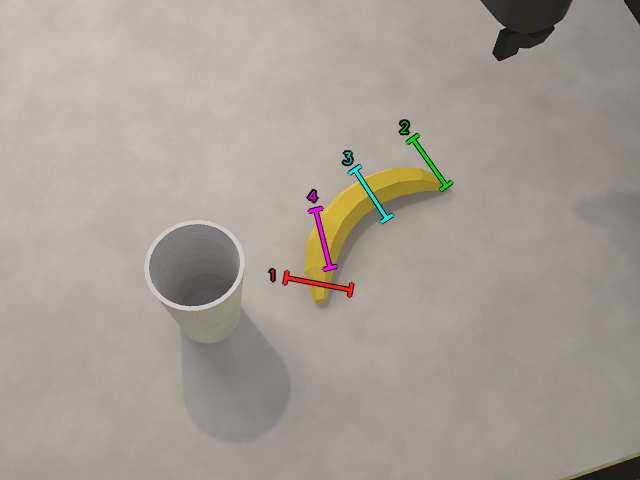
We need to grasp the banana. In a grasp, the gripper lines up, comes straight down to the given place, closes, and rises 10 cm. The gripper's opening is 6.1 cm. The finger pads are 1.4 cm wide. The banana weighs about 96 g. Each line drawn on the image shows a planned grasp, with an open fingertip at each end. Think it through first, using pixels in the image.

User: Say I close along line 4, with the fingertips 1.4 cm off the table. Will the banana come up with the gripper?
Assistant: Open fingertips: (315, 209) and (330, 267)
Way in: a finger hits the banana at (326, 265).
Answer: No.
